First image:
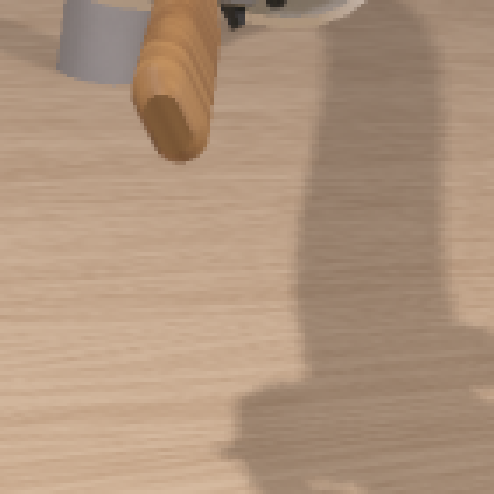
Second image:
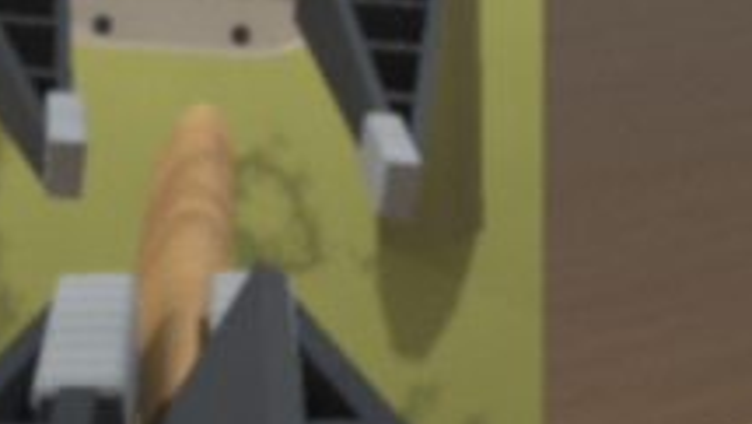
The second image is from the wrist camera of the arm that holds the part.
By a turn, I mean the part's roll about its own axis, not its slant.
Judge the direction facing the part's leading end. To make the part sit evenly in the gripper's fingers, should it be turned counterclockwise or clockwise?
clockwise

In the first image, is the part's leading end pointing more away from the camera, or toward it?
toward
